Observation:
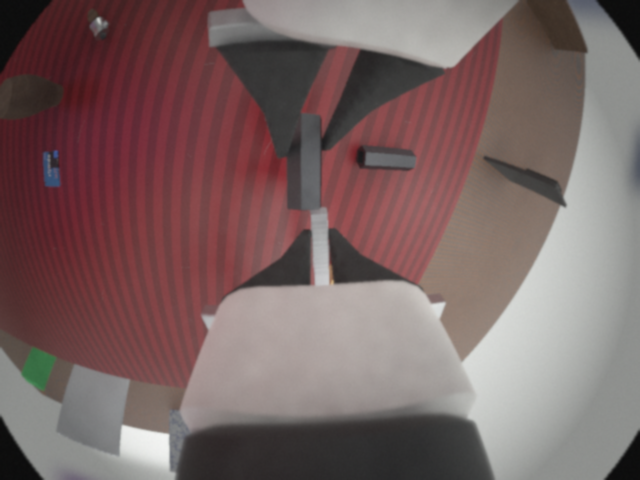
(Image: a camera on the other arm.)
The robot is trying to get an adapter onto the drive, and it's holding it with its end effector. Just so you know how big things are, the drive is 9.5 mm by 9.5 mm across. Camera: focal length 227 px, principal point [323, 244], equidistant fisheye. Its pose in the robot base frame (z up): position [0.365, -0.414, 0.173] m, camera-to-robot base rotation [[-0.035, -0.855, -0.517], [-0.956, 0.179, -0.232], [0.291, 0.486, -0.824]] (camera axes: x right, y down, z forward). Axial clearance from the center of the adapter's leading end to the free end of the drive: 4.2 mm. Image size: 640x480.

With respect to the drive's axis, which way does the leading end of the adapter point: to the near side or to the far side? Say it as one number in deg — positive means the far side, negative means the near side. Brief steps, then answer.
If it were straight, the adapter would be seen about 67° from end-on
It's seen about 83° from end-on
Its back end leans 83 - 67 = 16° to the far side, so its leading end points to the near side
=> -16

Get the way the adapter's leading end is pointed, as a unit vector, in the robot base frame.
[-0.97, 0.11, 0.23]

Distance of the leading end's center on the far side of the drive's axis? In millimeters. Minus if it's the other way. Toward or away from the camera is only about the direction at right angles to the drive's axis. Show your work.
Leading end at [304, 208], drive at [318, 210]
Gap along the axis ≈ 4.2 mm
Pushed straight on, it lands at [305, 215]
Its miss has a component of 3.5 px to the near side
Scale that way ≈ 0.73 px/mm
Offset = 3.5 / 0.73 = 4.8 mm
=> -4.8

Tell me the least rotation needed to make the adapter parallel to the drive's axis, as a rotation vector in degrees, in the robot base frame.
[0, -15, 6]

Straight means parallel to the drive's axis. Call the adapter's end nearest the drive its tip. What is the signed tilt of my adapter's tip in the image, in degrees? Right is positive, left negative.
-3°

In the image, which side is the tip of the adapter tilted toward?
Left

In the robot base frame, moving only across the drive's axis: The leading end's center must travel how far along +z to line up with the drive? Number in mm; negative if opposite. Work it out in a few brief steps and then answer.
Move right ≈ 7.4 mm, along [-0.01, -0.97, 0.22]
Move to the far side ≈ 4.8 mm, along [0.02, -0.22, -0.97]
z: 7.4 × 0.22 + 4.8 × -0.97 = -3.0 mm
=> -3.0

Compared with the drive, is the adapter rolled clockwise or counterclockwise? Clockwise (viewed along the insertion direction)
counterclockwise

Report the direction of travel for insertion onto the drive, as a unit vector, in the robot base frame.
[-1.00, 0.00, -0.02]
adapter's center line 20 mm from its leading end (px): [304, 171]
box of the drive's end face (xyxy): [309, 207, 327, 214]
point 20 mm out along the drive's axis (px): [317, 176]
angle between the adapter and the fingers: 62°
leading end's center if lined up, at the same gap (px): [318, 204]
